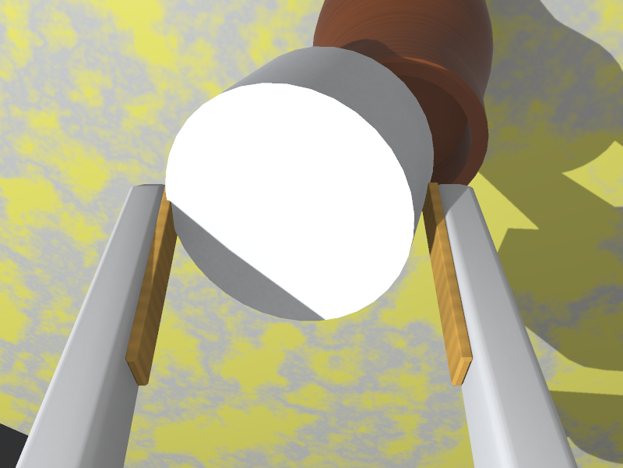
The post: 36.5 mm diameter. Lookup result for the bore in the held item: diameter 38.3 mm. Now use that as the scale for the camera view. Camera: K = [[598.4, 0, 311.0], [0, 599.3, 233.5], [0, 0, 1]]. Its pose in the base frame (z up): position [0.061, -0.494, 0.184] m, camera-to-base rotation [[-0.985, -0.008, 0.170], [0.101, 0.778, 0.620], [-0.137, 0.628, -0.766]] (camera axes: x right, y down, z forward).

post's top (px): (395, 144)
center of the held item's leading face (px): (327, 154)
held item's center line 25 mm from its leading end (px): (286, 208)
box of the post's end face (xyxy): [310, 62, 484, 213]
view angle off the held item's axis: 26°
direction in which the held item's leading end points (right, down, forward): [0.28, -0.46, 0.84]
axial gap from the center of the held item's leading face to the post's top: 6 mm
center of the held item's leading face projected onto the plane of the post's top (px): (330, 139)
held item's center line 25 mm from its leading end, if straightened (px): (309, 234)
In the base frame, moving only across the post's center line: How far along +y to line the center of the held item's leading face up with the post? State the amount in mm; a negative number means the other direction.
2
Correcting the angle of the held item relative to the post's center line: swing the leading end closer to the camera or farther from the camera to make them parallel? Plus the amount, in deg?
closer, 10°
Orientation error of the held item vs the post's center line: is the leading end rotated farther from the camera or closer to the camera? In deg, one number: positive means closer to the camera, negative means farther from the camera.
-10
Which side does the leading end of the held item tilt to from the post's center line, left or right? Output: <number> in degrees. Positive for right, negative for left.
9
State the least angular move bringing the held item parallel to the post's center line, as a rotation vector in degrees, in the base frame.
[-11, -8, 0]
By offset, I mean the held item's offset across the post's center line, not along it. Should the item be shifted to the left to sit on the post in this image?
No
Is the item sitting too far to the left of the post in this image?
Yes
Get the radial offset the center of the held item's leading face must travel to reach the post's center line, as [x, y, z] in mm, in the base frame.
[-13.2, 1.6, 0.0]
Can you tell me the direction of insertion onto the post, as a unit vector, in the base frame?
[0.00, 0.00, -1.00]
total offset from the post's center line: 13 mm
